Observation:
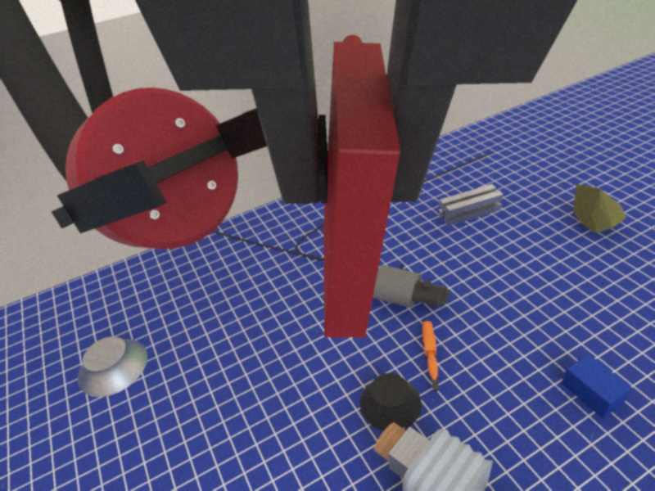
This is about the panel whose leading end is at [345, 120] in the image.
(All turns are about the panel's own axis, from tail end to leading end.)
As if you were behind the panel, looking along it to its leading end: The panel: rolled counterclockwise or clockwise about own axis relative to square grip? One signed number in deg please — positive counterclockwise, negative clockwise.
-4

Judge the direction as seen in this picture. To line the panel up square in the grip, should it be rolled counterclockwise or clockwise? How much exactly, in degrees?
counterclockwise, 4°

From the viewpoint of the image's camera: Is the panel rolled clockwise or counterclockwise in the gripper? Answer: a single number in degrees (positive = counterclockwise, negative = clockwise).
-4
